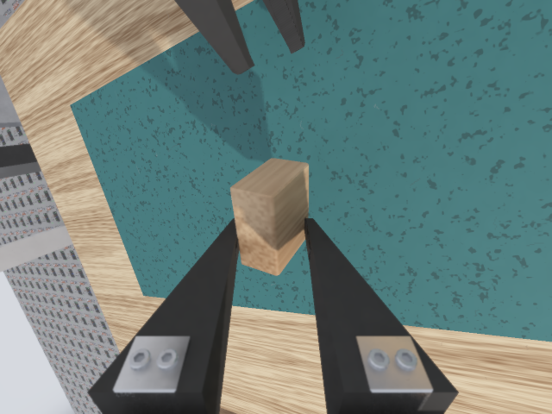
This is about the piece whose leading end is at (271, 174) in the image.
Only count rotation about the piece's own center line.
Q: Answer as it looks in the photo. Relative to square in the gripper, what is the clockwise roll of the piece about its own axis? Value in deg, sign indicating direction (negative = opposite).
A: 28.7
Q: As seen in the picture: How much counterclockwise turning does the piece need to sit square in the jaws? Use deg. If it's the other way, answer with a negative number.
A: 28.7
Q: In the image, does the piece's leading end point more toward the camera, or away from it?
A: toward
